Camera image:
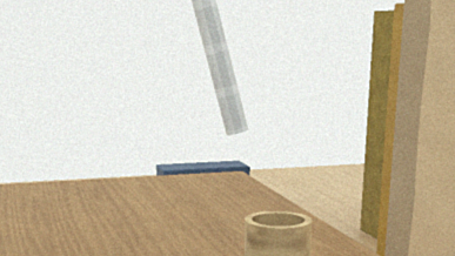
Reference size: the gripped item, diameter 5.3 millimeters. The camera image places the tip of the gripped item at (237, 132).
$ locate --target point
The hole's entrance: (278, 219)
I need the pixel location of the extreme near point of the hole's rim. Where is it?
(279, 226)

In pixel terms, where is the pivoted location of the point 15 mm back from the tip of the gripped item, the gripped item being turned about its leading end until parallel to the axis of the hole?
(237, 64)

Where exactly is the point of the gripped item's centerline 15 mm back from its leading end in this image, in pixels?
(220, 66)

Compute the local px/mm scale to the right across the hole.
4.2

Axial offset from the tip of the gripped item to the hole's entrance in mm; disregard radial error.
20.0 mm

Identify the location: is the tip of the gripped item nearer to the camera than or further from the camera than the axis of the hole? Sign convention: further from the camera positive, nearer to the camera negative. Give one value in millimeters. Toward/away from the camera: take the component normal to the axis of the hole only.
1.3

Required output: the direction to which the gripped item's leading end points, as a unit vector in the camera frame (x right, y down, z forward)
[0.24, 0.93, 0.30]

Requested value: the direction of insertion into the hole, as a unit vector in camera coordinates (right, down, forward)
[-0.02, 0.94, 0.34]

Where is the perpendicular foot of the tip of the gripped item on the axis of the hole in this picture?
(280, 134)

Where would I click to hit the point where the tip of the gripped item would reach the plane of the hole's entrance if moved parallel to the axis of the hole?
(237, 217)

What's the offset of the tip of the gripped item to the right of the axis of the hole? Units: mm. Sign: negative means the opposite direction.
-9.8

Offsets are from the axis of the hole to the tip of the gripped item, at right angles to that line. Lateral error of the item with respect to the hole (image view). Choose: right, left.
Left

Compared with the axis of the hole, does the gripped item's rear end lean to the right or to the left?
left

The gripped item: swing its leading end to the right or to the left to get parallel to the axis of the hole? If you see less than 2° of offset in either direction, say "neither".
left
